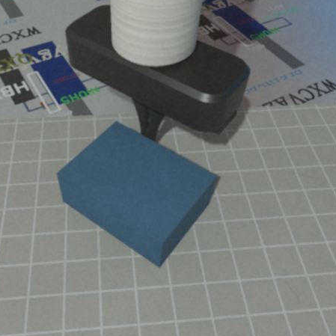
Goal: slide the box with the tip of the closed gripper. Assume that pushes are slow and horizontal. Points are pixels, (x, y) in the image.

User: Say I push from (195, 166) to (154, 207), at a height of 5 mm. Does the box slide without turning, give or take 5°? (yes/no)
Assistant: no
